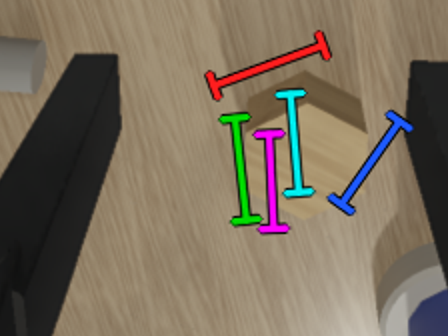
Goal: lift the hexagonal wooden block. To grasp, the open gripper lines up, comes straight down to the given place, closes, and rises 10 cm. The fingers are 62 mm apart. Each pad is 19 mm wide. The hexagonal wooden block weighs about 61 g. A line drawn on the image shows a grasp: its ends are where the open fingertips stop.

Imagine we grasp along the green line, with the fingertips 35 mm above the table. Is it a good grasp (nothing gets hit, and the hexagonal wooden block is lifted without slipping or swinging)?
No.
